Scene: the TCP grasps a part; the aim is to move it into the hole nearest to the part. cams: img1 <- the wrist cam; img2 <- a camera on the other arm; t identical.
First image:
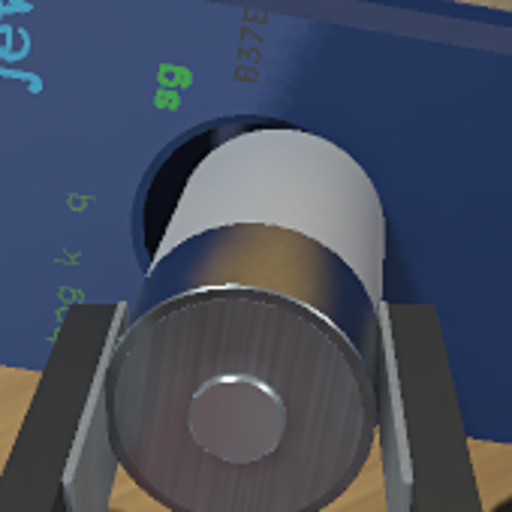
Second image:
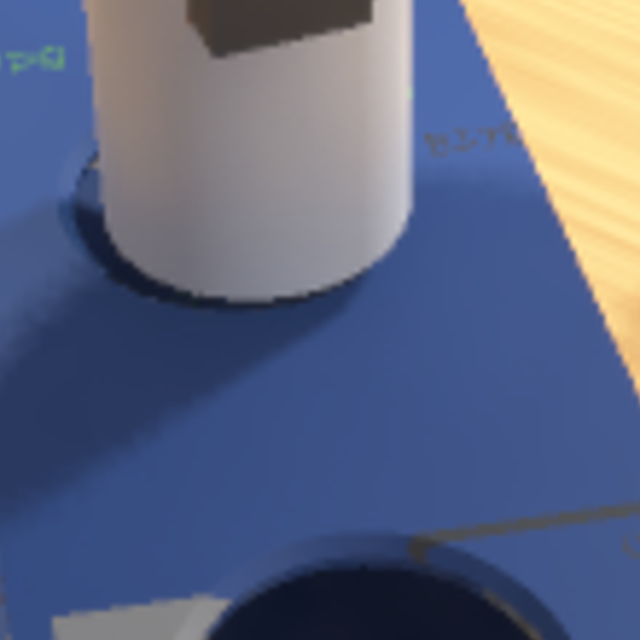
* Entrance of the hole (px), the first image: (248, 230)

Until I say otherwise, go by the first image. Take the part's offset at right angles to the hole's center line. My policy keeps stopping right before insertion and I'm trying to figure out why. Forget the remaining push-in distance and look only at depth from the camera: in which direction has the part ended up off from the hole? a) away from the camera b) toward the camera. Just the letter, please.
b

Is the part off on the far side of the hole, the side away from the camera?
No
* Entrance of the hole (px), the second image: (229, 192)
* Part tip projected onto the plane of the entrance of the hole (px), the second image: (256, 220)
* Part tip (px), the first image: (280, 229)
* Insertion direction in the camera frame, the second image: [-0.02, 0.79, 0.61]
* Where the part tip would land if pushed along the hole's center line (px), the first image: (281, 224)
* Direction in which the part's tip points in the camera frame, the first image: [0.07, -0.45, 0.89]
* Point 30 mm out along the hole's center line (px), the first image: (238, 319)
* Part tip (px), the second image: (256, 202)

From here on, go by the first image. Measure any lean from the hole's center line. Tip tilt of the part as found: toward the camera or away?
As found, the tip is tilted 2° toward the camera.

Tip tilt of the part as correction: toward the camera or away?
As correction, the tip should be tilted 2° away from the camera.

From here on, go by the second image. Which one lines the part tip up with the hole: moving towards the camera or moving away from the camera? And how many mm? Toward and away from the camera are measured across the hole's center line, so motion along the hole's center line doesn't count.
3.6 mm away

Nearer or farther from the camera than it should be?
nearer
